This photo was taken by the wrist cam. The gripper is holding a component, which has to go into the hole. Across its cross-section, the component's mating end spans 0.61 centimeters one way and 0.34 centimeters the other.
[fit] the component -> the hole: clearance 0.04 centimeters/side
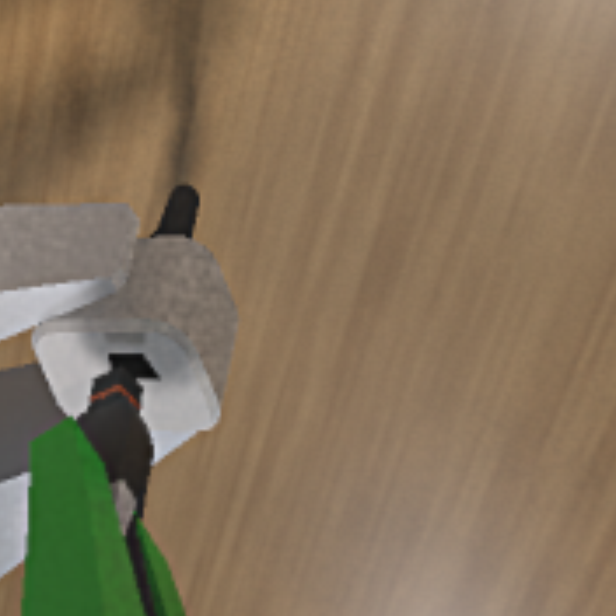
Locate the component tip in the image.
(115, 382)
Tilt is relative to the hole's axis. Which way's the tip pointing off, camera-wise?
Away from the camera.
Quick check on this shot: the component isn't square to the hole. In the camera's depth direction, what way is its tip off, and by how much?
Away from the camera, 11.3°
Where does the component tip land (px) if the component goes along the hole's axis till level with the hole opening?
(121, 362)
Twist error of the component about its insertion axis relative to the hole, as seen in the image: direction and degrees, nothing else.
counterclockwise 13.6°
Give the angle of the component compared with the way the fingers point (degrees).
17.3 degrees
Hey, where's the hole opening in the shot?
(130, 366)
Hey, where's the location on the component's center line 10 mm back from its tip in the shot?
(105, 445)
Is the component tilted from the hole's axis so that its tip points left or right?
Left
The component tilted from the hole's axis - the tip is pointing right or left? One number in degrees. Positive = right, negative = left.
-6.3
